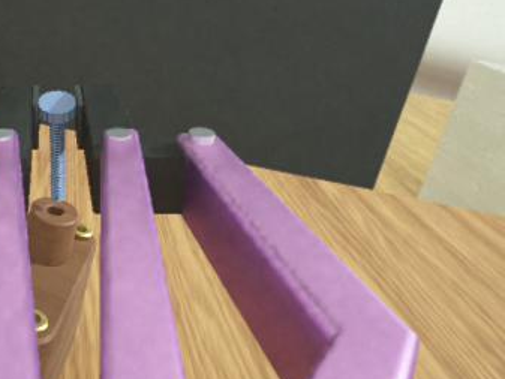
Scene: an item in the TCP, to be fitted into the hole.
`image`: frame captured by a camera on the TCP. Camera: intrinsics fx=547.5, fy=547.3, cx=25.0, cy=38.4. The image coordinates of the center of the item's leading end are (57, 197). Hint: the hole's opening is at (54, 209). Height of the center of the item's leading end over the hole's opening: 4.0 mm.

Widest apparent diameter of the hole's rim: 17 px
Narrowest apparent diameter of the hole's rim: 9 px
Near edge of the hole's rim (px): (54, 214)
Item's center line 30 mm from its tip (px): (57, 108)
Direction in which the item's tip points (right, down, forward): [0.03, 0.87, 0.50]
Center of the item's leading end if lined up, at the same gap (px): (57, 196)
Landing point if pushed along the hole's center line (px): (55, 209)
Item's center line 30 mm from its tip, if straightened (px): (79, 95)
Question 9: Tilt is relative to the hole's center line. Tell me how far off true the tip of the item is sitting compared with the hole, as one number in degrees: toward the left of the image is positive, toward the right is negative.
-8.8°
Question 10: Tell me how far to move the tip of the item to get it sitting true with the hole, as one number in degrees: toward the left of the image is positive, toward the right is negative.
8.8°
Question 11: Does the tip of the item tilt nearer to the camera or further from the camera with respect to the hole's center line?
Further
